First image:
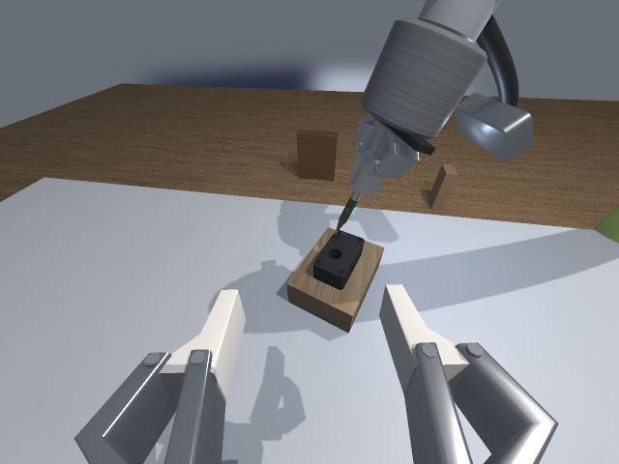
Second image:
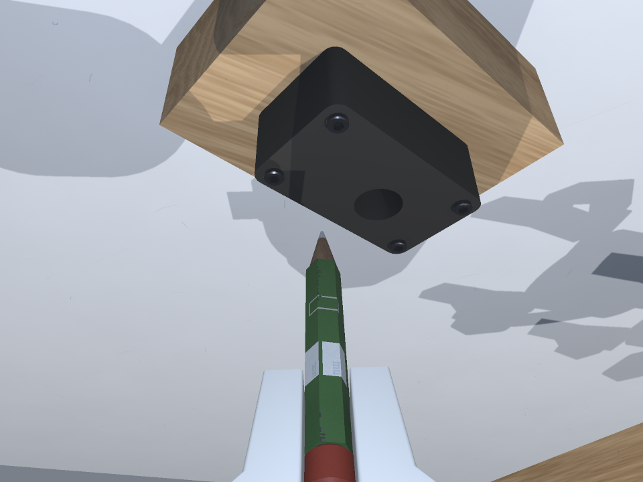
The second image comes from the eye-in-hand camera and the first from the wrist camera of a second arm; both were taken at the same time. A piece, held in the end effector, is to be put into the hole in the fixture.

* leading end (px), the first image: [335, 233]
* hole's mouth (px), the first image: [335, 253]
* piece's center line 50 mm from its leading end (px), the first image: [353, 199]
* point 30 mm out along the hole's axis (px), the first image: [336, 235]
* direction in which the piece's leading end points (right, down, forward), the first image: [-0.33, 0.72, 0.61]
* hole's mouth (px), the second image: [378, 205]
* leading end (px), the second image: [322, 232]
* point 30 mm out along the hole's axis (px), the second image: [385, 284]
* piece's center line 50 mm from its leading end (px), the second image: [325, 352]
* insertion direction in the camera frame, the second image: [-0.01, -0.81, 0.59]
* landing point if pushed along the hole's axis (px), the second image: [321, 195]
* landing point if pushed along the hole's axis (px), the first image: [334, 241]
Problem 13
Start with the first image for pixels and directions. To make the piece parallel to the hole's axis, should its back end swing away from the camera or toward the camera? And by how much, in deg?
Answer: toward, 7 degrees
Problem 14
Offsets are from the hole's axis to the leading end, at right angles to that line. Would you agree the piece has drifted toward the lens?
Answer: No
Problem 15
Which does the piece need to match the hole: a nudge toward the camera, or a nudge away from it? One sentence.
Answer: It needs a nudge toward the camera.
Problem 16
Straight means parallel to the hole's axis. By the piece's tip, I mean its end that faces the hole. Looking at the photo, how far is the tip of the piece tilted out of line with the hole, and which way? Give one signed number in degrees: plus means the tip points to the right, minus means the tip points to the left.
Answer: -19°
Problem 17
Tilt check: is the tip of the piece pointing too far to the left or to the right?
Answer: left
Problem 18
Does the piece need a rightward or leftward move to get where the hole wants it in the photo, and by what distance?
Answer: Rightward, 2 mm
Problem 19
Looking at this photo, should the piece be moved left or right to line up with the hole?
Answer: It should be moved right.
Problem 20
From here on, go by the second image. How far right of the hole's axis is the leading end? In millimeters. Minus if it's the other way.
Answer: -18
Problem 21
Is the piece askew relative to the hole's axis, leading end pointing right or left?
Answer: left
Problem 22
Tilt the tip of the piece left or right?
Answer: Right
